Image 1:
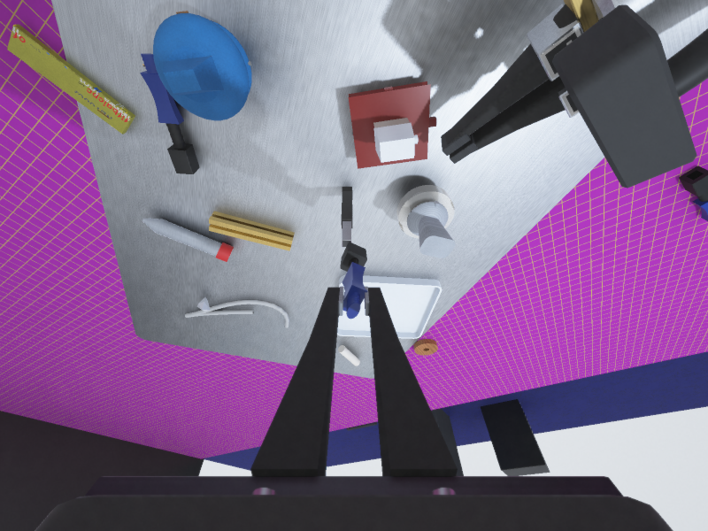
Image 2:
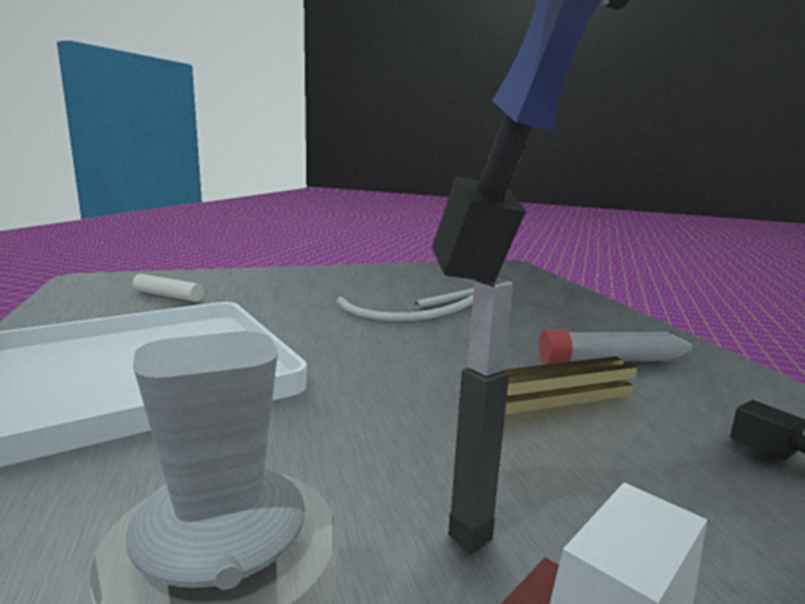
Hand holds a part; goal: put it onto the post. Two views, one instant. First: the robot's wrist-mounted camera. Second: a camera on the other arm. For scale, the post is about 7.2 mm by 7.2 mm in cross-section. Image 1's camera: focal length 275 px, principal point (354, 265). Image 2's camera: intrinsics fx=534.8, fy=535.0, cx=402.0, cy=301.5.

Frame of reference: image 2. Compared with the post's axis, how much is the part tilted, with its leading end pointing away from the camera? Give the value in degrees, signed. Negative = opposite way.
14
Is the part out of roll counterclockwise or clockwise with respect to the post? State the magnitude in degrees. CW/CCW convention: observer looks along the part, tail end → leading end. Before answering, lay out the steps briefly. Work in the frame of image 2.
Across its leading end, its midline runs from (436, 260) to (487, 268)
Matched to the post, that would run from (442, 267) to (481, 261)
So it's rolled about 25° clockwise
So: clockwise, 25°
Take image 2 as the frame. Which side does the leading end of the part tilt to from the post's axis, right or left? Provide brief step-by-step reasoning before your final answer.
Leading end at (462, 264)
50 mm back along its center line: (538, 70)
If it were straight, that would be at (477, 60)
The difference has a component of 61.0 px right
At about 4.45 px/mm, that's 61.0 / 4.45 = 13.7 mm
Its tail end leans asin(13.7 / 50) = 16° that way, so its leading end points left
So: left
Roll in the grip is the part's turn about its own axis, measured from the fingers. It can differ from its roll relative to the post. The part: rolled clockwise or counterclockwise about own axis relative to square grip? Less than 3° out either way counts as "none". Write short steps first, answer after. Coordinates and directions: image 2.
Across its leading end, its midline runs from (436, 260) to (487, 268)
Square in the fingers, that would run from (442, 267) to (481, 261)
So it's rolled about 25° clockwise
So: clockwise
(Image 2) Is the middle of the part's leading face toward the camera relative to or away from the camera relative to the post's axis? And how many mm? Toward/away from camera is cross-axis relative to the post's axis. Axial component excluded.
away, 0.7 mm
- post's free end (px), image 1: (346, 243)
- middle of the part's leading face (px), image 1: (353, 253)
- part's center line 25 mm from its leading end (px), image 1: (353, 266)
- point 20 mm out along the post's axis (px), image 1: (346, 261)
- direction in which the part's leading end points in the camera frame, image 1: [0.00, -0.38, 0.93]
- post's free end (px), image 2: (493, 280)
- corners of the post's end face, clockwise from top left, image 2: (477, 279), (492, 276), (510, 281), (494, 284)
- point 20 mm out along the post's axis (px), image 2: (500, 204)
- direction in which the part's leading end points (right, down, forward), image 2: [-0.27, 0.80, 0.53]
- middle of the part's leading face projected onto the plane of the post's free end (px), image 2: (461, 277)
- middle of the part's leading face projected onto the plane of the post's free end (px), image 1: (353, 250)
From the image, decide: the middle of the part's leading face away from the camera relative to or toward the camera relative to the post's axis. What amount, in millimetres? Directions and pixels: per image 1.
away, 6.8 mm
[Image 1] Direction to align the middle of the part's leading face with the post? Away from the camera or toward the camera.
toward
